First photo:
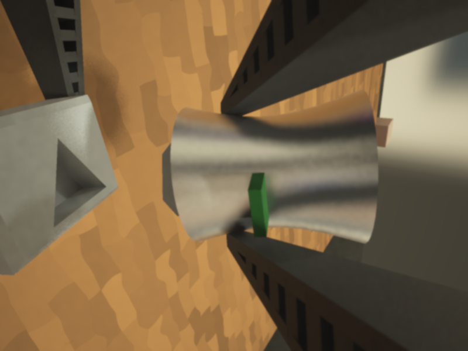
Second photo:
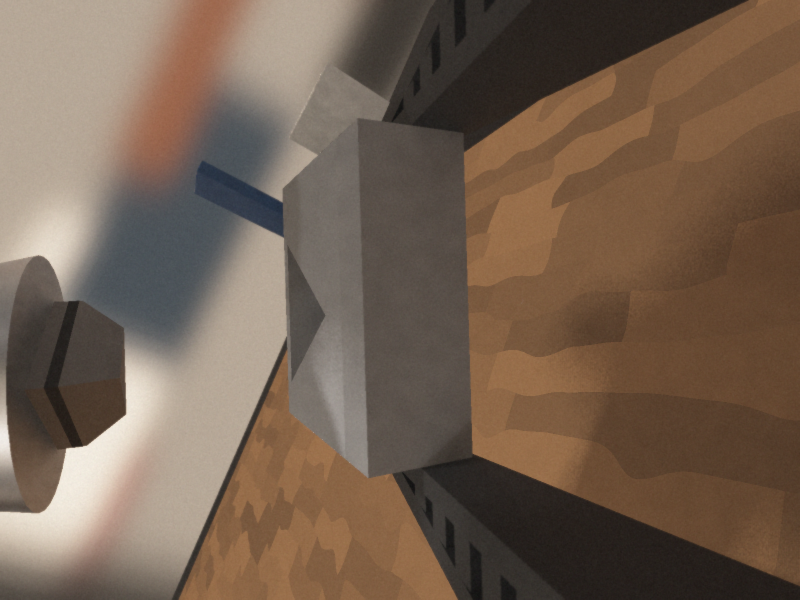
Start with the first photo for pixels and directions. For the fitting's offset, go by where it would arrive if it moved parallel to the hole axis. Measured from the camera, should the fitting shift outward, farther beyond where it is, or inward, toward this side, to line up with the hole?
Inward
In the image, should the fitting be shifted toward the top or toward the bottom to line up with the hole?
Toward the bottom
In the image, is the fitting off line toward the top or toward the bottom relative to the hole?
Toward the top
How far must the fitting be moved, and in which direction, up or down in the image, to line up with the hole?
1 mm down
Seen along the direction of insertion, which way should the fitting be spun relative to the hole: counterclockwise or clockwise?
It should be spun clockwise.
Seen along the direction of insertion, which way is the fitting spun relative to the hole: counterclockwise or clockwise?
It's spun counterclockwise.
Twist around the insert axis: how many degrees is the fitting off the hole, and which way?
2°, counterclockwise
